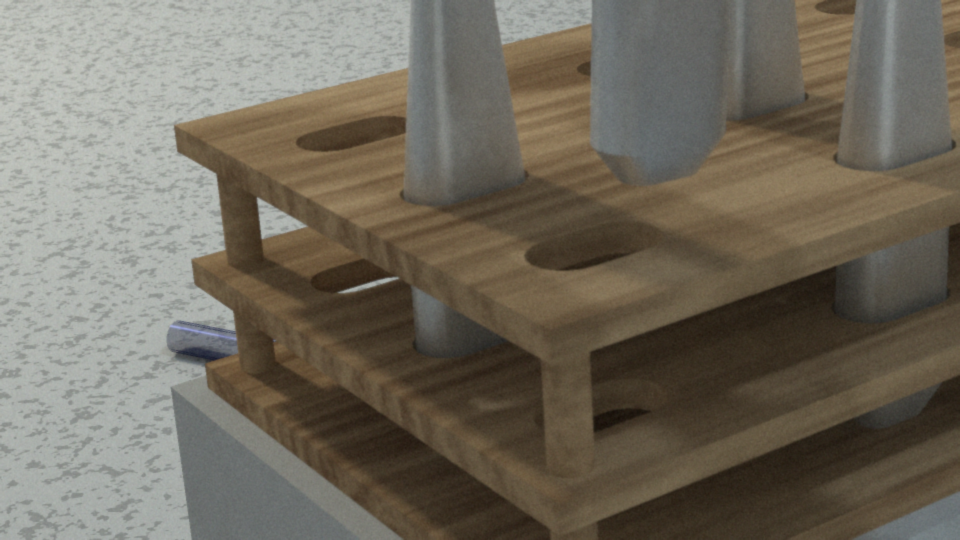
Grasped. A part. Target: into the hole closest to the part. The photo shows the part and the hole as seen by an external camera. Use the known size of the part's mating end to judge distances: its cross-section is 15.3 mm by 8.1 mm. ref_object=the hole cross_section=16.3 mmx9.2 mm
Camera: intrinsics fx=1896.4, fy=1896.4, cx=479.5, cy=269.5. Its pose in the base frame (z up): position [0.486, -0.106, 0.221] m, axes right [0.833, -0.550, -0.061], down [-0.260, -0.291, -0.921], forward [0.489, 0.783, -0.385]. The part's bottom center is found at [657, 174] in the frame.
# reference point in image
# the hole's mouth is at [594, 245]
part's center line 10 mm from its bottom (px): [660, 80]
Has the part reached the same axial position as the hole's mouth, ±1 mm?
no
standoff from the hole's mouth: 0.0090 m
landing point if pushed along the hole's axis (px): [659, 255]
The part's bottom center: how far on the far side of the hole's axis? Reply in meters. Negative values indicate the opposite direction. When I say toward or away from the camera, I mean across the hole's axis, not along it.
-0.0033
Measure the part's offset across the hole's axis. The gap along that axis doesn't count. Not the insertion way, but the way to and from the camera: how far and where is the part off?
3.3 mm too close to the camera
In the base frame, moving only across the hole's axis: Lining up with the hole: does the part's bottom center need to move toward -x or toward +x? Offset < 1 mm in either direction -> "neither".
-x
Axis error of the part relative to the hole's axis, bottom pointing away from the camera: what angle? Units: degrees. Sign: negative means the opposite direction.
-1
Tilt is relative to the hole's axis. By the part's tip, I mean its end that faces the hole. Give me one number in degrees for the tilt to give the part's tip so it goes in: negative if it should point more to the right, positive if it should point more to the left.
-3°
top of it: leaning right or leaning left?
right
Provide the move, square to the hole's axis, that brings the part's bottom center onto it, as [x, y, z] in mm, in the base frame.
[-3.5, 6.7, 0.0]
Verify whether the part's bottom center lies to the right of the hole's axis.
yes
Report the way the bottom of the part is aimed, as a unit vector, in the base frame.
[-0.05, 0.02, -1.00]
